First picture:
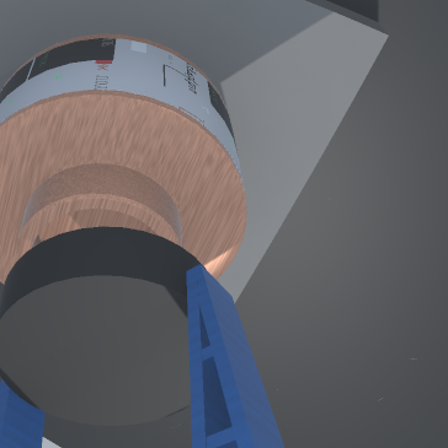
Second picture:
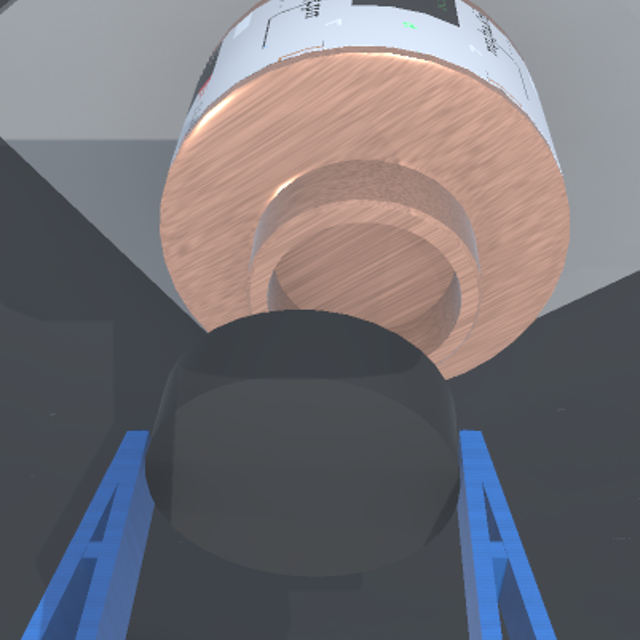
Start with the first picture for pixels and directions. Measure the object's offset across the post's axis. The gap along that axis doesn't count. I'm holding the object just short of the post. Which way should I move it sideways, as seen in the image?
Left.
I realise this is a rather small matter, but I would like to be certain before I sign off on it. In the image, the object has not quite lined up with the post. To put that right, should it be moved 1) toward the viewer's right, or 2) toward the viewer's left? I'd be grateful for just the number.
2
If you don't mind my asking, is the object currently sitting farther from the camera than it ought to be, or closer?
closer
